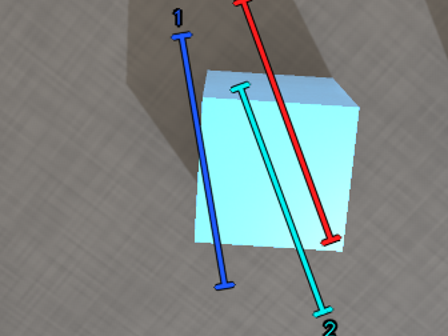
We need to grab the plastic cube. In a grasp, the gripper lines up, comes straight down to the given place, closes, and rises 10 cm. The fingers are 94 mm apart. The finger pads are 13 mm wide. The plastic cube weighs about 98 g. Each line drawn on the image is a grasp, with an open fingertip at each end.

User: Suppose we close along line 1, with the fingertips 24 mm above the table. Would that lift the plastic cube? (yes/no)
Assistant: yes
